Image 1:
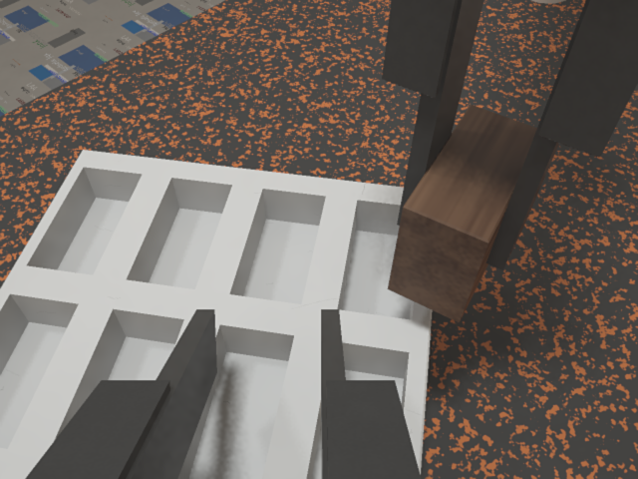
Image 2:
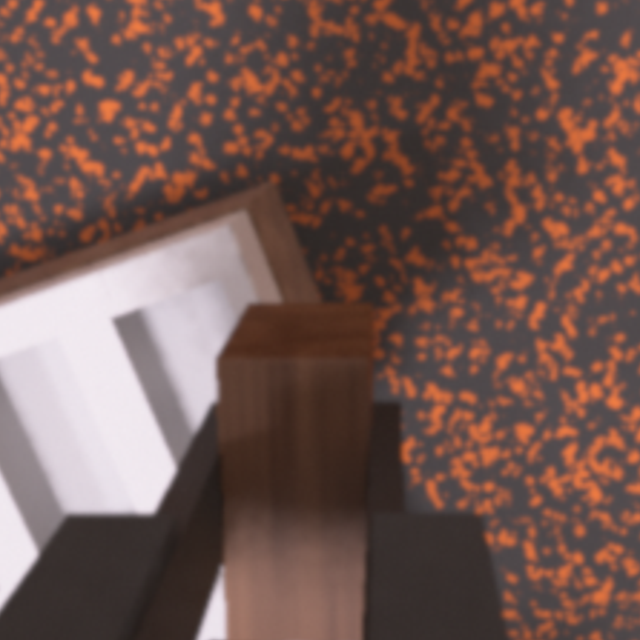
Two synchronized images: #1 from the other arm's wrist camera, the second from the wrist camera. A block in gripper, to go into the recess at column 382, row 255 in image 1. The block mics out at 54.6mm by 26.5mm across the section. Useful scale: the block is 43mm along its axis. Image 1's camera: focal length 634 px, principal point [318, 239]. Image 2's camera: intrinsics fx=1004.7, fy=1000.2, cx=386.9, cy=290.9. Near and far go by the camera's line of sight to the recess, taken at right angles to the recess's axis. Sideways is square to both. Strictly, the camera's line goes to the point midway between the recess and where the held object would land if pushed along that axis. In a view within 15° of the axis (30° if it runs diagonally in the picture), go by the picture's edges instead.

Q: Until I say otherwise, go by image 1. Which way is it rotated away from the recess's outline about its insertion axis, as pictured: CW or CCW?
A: CW
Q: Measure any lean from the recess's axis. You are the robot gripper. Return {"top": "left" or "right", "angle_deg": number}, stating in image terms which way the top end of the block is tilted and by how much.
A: {"top": "right", "angle_deg": 1.9}
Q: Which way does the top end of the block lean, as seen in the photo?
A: Right
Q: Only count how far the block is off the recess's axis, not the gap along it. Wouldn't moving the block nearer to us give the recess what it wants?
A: No
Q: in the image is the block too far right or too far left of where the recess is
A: too far right
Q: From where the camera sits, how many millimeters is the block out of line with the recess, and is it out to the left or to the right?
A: 25.5 mm, to the right
